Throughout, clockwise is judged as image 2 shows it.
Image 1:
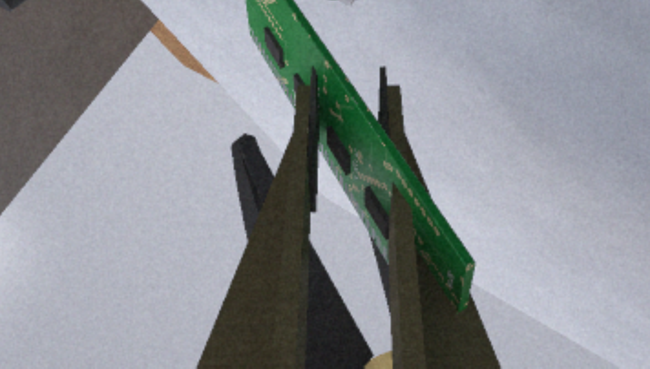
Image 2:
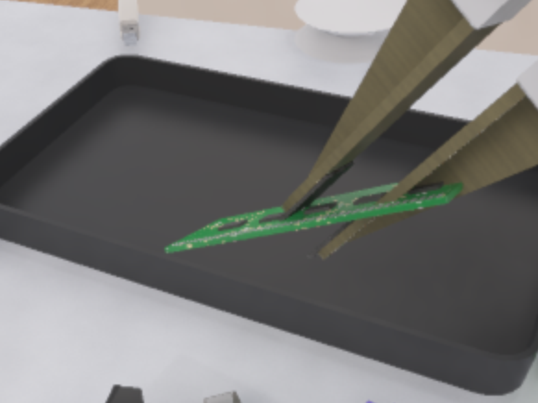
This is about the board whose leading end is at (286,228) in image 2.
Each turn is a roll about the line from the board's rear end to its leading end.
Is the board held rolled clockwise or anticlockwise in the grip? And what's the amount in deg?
29° clockwise

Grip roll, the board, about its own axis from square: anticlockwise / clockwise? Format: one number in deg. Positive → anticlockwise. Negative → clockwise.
-29
